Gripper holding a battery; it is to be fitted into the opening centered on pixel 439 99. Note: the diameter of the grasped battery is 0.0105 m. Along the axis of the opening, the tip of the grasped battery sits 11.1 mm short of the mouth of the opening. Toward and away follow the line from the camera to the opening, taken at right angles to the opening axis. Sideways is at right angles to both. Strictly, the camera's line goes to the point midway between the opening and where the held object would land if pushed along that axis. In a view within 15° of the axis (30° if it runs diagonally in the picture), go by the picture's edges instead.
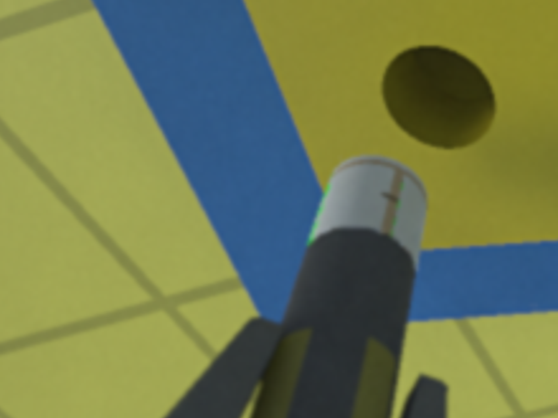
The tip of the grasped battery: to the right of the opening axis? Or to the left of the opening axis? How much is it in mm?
1.0 mm left
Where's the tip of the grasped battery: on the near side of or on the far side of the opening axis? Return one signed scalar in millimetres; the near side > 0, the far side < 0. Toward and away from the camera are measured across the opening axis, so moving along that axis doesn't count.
-8.6
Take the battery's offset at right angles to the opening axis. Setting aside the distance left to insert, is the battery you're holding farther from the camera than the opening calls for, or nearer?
Farther
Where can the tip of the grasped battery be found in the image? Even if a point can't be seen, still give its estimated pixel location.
(379, 193)
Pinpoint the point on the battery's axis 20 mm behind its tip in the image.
(350, 309)
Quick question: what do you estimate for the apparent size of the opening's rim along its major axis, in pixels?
120
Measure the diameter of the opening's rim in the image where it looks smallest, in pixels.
96
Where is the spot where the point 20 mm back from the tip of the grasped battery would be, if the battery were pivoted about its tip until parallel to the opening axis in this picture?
(322, 301)
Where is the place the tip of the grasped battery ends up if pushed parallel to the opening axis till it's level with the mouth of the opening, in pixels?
(403, 148)
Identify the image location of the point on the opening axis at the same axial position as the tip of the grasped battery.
(418, 141)
